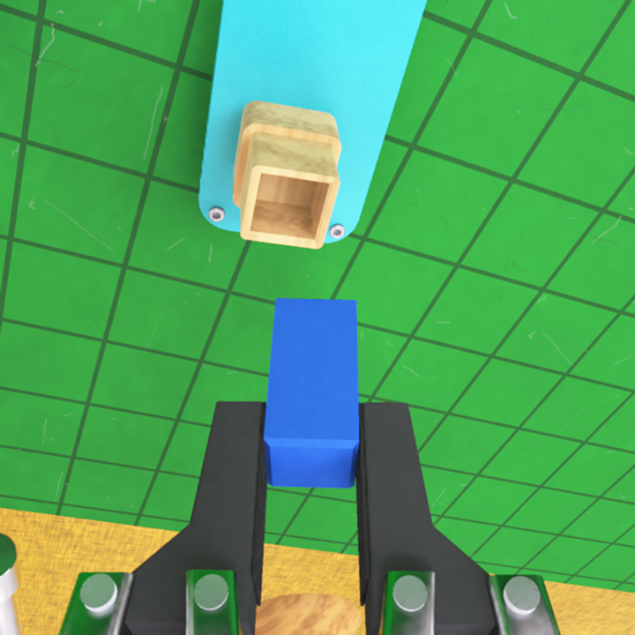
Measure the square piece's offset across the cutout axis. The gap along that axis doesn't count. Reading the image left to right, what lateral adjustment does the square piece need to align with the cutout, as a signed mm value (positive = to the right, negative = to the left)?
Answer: -3 mm
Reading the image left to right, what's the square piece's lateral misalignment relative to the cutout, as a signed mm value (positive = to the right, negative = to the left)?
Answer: +3 mm
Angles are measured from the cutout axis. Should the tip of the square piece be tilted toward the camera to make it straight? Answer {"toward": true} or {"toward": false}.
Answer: {"toward": false}
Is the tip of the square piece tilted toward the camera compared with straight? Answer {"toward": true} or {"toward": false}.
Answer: {"toward": true}
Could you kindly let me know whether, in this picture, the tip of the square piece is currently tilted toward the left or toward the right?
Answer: The tip is tilted toward the right.
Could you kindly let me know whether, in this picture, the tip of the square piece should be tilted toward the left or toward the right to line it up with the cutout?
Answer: The tip should be tilted toward the left.
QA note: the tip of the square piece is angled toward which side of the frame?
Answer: Right
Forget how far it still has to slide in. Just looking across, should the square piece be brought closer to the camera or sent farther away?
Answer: closer
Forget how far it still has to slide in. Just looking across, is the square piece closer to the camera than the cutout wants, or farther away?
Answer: farther away
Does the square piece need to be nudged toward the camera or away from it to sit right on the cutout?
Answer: Toward it
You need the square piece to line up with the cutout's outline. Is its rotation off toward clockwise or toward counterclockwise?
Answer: It's off toward counterclockwise.
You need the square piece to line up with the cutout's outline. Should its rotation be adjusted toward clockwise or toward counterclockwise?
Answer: It should be adjusted toward clockwise.
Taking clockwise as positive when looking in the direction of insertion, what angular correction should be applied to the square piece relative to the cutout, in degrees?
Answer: 12°
